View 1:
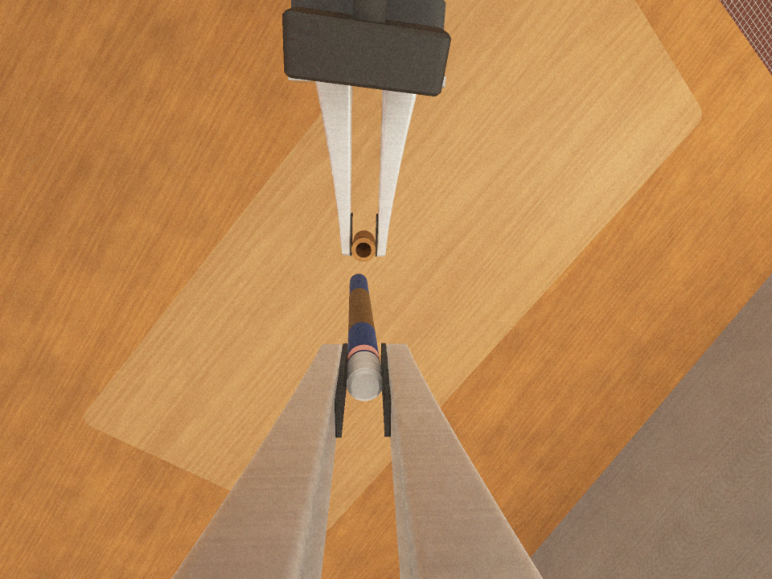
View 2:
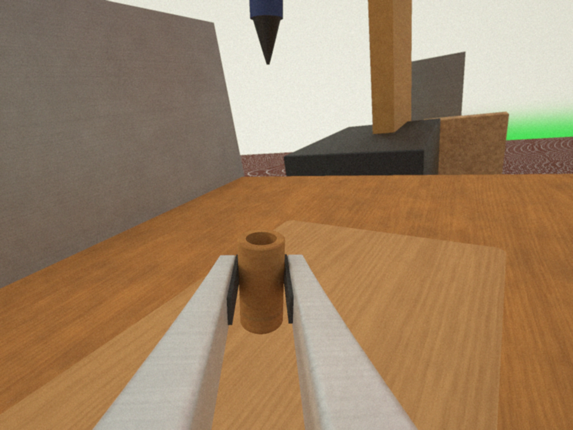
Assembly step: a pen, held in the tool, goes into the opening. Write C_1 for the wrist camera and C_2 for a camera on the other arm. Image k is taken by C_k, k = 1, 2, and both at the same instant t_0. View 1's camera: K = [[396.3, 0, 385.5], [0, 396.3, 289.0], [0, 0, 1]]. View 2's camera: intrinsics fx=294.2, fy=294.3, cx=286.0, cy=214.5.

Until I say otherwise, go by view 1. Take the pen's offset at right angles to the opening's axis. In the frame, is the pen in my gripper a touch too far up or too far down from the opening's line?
down

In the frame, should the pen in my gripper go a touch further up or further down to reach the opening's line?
up
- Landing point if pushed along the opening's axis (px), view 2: (267,233)
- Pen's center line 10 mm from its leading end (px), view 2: (266,19)
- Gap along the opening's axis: 48.8 mm
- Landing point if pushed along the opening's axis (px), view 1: (360,256)
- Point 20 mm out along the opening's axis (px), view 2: (261,174)
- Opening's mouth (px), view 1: (363,250)
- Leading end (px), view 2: (268,64)

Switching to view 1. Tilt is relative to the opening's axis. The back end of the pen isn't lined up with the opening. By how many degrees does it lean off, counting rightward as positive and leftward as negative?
+2°

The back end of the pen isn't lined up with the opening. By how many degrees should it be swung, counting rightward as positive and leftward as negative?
-2°
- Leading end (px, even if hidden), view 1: (358,277)

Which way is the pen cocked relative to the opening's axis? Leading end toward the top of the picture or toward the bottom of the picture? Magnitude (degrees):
3° down
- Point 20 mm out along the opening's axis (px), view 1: (363,257)
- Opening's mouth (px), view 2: (261,238)

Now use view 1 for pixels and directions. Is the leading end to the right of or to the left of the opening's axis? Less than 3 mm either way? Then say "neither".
neither

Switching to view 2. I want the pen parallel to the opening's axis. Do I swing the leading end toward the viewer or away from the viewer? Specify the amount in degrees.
3° toward
